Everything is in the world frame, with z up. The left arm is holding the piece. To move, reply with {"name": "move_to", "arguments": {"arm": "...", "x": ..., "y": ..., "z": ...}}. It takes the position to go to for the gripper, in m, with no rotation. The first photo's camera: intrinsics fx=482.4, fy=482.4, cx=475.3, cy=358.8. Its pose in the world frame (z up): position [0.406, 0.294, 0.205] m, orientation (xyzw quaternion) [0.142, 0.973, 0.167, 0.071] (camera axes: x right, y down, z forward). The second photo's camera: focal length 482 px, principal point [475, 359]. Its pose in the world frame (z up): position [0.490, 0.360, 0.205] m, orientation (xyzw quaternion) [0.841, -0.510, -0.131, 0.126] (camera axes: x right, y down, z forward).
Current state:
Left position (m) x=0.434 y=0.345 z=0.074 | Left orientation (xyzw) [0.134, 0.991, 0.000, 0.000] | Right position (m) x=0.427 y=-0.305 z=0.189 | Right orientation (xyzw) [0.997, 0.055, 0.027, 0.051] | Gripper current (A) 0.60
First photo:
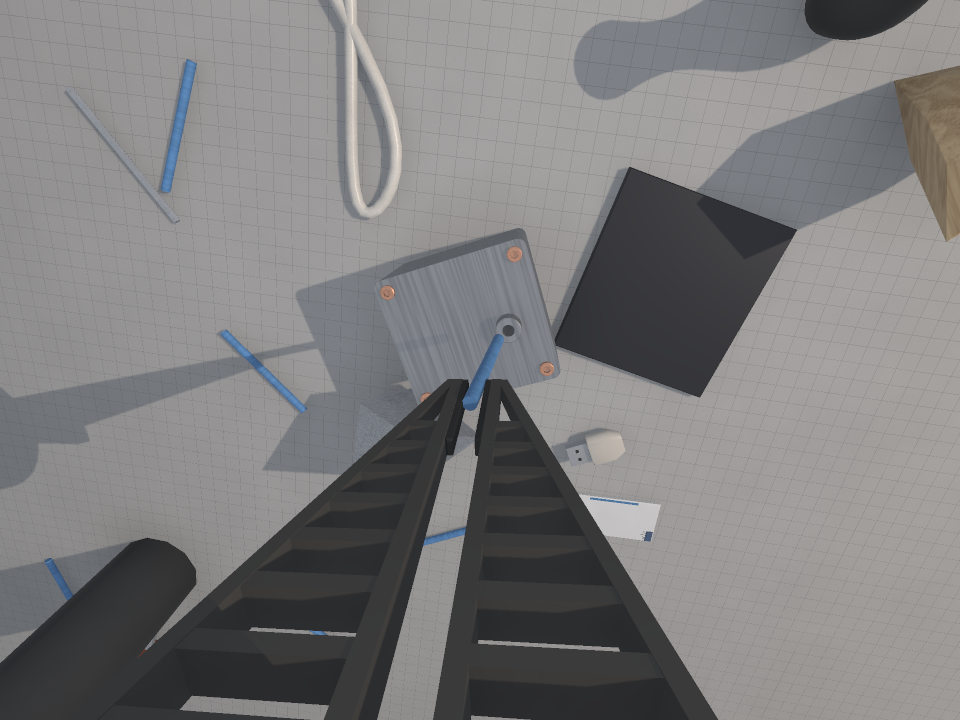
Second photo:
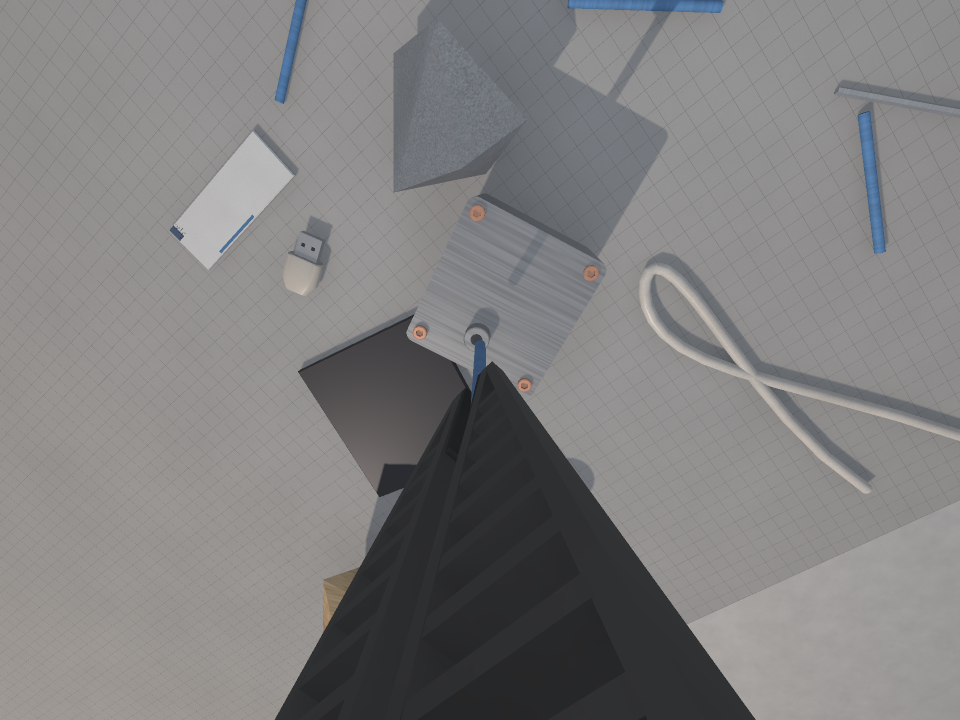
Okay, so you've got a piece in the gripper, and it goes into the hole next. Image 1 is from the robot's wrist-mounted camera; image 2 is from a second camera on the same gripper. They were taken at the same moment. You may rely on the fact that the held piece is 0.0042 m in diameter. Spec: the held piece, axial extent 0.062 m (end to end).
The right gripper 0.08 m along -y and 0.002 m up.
{"name": "move_to", "arguments": {"arm": "right", "x": 0.427, "y": -0.385, "z": 0.191}}
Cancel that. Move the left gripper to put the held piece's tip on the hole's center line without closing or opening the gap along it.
{"name": "move_to", "arguments": {"arm": "left", "x": 0.431, "y": 0.346, "z": 0.074}}
